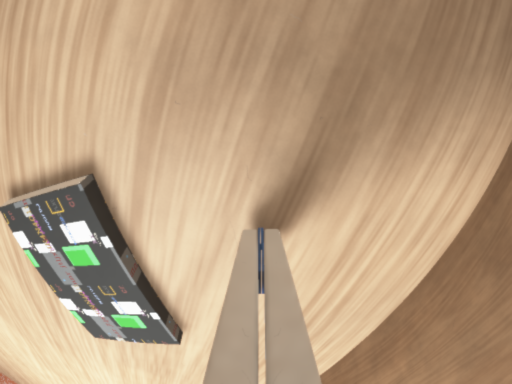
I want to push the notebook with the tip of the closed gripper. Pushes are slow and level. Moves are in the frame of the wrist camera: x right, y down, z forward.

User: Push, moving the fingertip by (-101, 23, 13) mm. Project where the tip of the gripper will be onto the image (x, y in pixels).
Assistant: (89, 266)

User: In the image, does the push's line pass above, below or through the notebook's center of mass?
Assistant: Above it

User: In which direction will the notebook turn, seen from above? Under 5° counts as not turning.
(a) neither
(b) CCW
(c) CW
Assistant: b

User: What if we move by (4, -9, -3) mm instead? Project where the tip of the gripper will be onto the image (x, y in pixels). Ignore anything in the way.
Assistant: (271, 219)

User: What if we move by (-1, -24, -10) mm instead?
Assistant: (257, 185)

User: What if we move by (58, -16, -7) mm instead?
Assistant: (388, 203)

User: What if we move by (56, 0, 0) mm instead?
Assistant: (376, 236)

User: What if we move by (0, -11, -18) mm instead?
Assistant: (261, 219)
